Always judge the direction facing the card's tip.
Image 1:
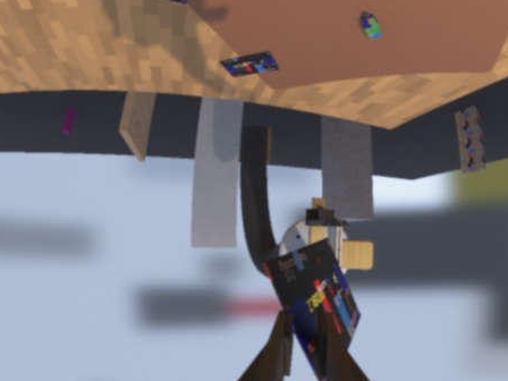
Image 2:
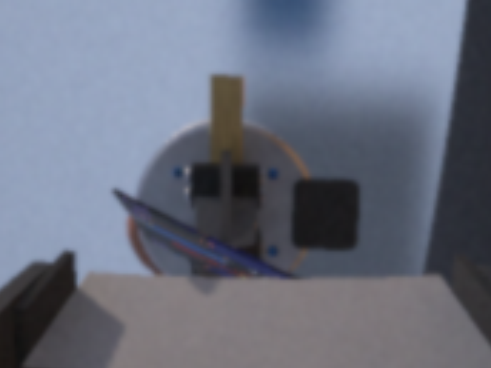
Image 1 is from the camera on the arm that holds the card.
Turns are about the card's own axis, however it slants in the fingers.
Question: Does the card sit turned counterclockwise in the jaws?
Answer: No
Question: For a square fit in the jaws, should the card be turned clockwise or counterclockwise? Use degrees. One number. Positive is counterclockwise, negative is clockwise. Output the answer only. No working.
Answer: 26
